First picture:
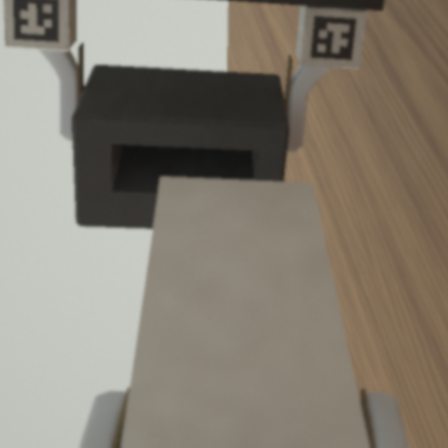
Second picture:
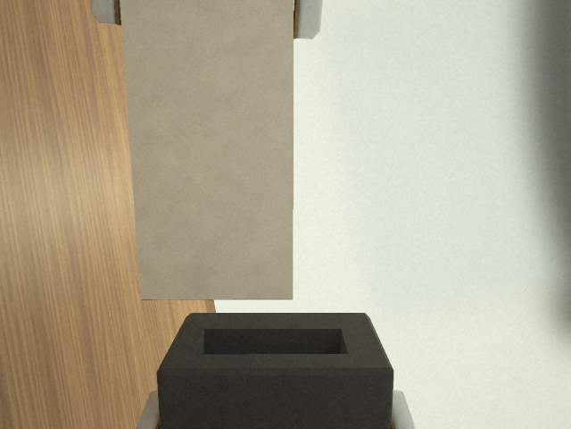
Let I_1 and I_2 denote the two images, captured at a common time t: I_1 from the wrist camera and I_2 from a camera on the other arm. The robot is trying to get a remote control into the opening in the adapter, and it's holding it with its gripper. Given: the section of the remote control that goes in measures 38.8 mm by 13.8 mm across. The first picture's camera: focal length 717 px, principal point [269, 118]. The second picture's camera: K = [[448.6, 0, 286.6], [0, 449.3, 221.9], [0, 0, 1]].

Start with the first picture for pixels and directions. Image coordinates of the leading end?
[235, 202]
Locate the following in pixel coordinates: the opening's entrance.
[185, 171]
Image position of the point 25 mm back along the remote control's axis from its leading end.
[237, 262]
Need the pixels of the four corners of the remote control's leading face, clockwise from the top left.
[160, 176], [312, 182], [306, 226], [159, 221]
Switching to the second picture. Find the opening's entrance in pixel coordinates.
[271, 340]
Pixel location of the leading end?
[220, 290]
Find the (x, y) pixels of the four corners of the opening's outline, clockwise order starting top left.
[203, 329], [340, 328], [348, 353], [193, 354]
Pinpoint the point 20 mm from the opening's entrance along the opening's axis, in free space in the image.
[271, 271]
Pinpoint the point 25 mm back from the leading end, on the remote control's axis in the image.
[217, 198]
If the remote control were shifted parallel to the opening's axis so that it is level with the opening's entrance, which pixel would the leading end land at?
[222, 340]
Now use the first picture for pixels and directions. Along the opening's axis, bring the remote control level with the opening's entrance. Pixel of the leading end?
[234, 173]
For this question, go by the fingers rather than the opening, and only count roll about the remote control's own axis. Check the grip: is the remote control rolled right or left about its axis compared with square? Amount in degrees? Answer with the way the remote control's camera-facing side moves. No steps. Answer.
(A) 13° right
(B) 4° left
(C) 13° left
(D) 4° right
D
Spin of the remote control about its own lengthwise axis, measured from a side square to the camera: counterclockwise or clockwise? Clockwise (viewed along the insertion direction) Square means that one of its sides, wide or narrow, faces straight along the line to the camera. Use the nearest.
clockwise
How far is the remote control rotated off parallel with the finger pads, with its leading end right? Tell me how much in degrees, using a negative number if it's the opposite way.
-3
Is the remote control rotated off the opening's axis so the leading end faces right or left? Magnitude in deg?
0°
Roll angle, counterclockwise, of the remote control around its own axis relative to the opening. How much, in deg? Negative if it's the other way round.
0
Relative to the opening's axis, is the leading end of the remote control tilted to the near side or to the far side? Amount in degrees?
0°
